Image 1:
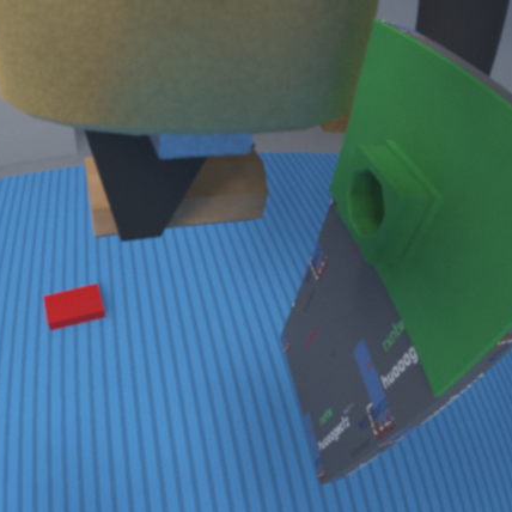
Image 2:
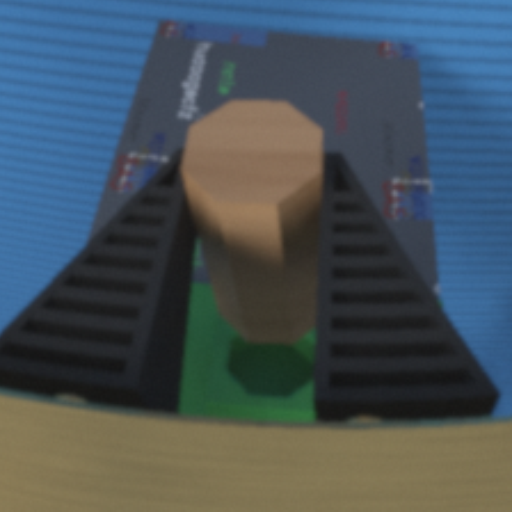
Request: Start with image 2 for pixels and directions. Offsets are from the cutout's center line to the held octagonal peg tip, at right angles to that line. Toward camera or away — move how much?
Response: 8.3 mm away from the camera.
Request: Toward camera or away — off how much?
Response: 8.3 mm toward the camera.
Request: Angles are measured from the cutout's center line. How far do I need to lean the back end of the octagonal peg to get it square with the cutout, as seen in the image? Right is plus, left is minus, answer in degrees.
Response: 6°
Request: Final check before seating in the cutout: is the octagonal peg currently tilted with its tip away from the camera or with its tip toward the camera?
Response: It is tilted with its tip 2° away from the camera.
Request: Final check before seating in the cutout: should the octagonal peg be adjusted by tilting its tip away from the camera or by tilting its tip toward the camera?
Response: It should be adjusted by tilting its tip 2° toward the camera.
